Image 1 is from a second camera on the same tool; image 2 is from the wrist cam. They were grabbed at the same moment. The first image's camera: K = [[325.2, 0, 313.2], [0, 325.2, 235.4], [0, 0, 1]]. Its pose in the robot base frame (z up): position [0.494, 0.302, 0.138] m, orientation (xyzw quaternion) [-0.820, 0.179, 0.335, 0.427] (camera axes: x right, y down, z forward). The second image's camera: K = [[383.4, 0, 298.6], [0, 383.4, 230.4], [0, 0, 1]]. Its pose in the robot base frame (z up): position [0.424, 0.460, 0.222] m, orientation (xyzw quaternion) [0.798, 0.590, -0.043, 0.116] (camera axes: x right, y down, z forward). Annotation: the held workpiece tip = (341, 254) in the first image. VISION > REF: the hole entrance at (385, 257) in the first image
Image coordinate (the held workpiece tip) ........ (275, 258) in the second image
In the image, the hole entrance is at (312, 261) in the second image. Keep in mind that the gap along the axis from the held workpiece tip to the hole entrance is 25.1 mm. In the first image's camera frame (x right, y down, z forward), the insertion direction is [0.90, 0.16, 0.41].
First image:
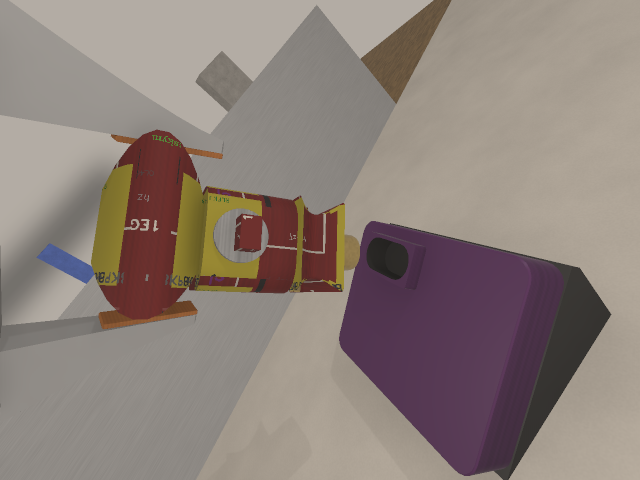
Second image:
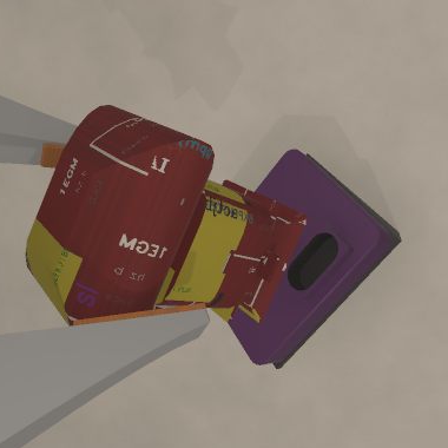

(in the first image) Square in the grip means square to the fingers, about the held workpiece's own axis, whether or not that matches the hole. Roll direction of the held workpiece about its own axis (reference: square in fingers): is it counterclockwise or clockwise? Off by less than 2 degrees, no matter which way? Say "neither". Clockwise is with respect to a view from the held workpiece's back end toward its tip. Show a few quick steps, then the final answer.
Across its tip, its midline runs from (340, 270) to (341, 239)
Square in the fingers, that would run from (337, 269) to (345, 240)
So it's rolled about 29° counterclockwise
Answer: counterclockwise
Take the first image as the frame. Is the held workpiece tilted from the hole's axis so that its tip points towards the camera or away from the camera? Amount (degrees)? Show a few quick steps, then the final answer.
If it were straight, the held workpiece would be seen about 60° from end-on
It's seen about 60° from end-on
Its back end leans 60 - 60 = 0°
Answer: 0 degrees
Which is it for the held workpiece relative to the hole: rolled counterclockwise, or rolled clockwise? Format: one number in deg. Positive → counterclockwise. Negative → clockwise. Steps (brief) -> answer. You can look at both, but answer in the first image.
Across its tip, its midline runs from (340, 270) to (341, 239)
Matched to the hole, that would run from (338, 270) to (344, 239)
So it's rolled about 19° counterclockwise
Answer: 19
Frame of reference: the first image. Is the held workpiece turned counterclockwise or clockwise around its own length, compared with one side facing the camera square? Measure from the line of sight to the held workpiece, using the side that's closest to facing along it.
counterclockwise
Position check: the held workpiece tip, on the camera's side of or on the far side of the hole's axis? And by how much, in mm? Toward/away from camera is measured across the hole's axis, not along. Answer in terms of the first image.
camera's side, 3.1 mm
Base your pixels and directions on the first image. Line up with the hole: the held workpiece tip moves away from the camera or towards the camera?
away
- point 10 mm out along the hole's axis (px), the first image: (367, 254)
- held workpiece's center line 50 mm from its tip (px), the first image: (219, 243)
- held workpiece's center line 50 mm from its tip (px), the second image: (177, 236)
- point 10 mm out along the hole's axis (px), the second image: (300, 259)
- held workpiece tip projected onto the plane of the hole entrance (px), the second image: (305, 264)
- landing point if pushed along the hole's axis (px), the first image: (389, 262)
